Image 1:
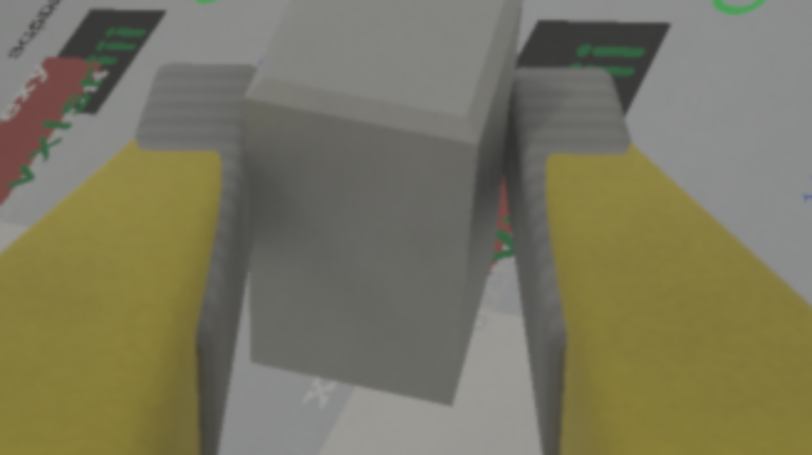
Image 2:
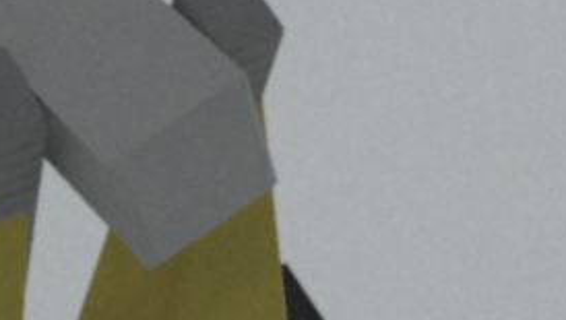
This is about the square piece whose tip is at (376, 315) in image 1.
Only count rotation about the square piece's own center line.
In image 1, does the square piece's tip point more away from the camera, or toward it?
away
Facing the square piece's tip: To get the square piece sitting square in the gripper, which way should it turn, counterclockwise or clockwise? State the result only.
clockwise
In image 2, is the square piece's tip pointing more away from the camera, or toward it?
toward
